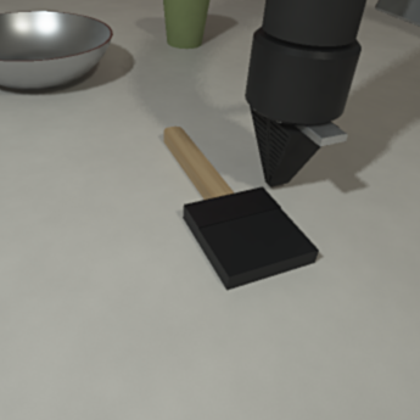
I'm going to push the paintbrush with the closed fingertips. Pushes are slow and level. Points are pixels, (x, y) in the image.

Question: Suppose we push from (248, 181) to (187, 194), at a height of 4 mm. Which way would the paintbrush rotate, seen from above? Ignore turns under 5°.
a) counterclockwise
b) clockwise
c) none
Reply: a
